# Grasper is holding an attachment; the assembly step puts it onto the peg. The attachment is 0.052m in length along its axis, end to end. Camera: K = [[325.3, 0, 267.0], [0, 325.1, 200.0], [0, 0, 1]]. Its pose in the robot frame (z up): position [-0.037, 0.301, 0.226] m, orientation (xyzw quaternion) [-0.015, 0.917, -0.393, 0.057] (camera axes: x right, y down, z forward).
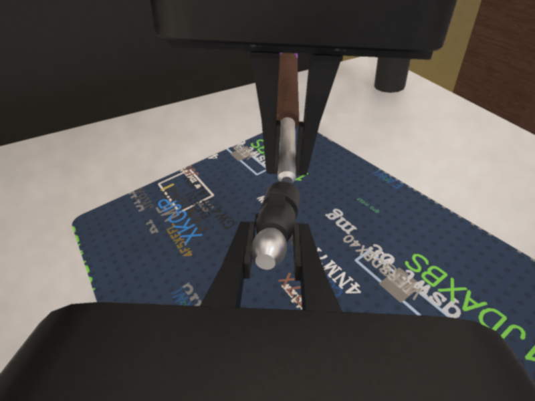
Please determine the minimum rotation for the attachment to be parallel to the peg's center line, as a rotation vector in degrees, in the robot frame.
[-18, 0, 6]

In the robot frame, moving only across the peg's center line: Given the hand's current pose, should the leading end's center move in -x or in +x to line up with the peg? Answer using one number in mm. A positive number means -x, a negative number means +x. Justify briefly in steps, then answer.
Move right ≈ 1.9 mm, along [-1.00, -0.03, -0.06]
Move away from the camera ≈ -3.7 mm, along [0.07, -0.10, -0.99]
x: 1.9 × -1.0 + -3.7 × 0.07 = -2.2 mm
=> 2.2

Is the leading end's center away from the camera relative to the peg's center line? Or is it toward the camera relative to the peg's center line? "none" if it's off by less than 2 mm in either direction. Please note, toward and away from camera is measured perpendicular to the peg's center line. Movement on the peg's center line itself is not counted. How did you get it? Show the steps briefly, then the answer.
Leading end at x=283, y=196, peg at x=286, y=180
Gap along the axis ≈ 8.3 mm
Pushed straight on, it lands at x=283, y=185
Its miss has a component of 4.8 px away from the camera
Scale that way ≈ 1.28 px/mm
Offset = 4.8 / 1.28 = 3.8 mm
=> Away

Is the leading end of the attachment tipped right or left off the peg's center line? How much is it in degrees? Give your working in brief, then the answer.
Leading end at x=283, y=196
50 mm back along its center line: x=266, y=259
If it were straight, that would be at x=281, y=283
The difference has a component of 15.2 px left
At about 2.4 px/mm, that's 15.2 / 2.4 = 6.3 mm
Its tail end leans asin(6.3 / 50) = 7° that way, so its leading end points right
=> 7° right

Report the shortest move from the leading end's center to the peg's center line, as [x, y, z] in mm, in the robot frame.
[-2.1, 0.3, 3.6]

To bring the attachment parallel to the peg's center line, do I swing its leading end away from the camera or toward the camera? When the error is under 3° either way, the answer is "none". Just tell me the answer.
Toward

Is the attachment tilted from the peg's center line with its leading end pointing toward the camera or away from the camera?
Away

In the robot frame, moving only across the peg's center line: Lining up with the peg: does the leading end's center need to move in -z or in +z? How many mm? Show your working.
Move right ≈ 1.9 mm, along [-1.00, -0.03, -0.06]
Move away from the camera ≈ -3.7 mm, along [0.07, -0.10, -0.99]
z: 1.9 × -0.06 + -3.7 × -0.99 = 3.5 mm
=> 3.5 mm +z

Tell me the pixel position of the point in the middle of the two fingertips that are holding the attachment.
x=274, y=229

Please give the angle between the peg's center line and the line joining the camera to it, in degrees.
46

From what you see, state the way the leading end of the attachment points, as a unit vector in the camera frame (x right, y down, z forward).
[0.18, -0.51, 0.84]
